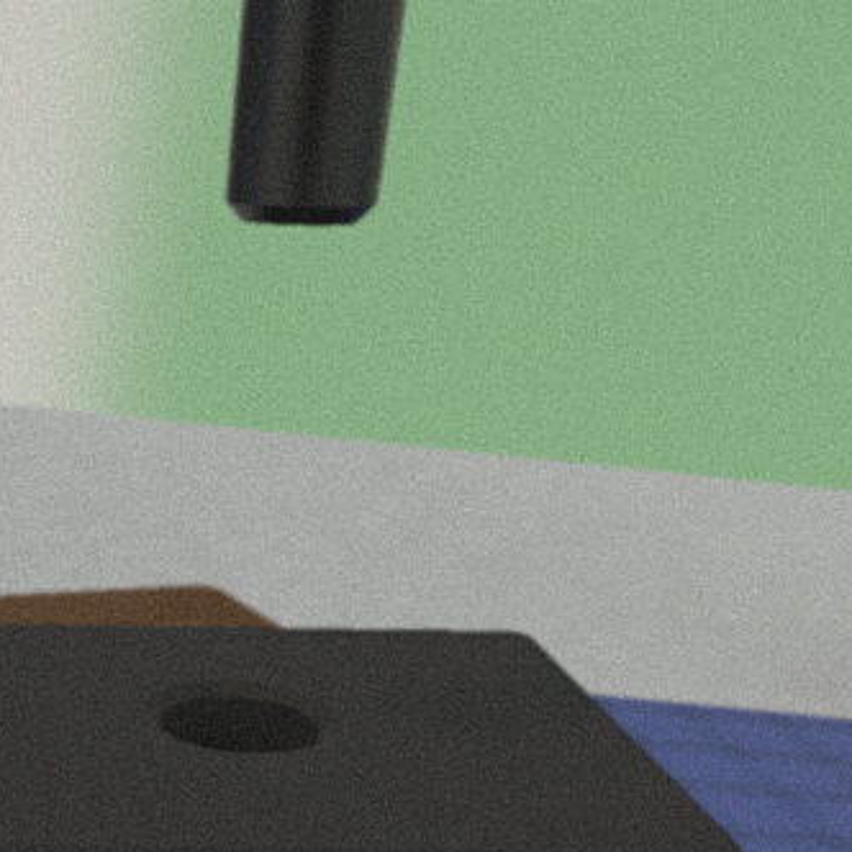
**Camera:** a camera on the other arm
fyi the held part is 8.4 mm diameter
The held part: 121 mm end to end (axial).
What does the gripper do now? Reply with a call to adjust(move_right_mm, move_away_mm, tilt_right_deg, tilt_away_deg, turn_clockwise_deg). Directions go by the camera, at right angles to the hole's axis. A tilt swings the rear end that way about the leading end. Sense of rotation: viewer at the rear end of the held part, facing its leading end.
adjust(0.0, 0.3, 0, 0, 0)
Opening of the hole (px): (240, 714)
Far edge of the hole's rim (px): (243, 685)
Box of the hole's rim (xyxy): [158, 684, 322, 747]
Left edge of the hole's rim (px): (159, 707)
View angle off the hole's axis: 67.9°
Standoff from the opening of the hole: 29.6 mm
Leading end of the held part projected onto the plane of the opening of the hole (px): (240, 716)
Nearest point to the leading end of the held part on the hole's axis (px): (297, 221)
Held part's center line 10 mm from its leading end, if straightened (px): (323, 5)
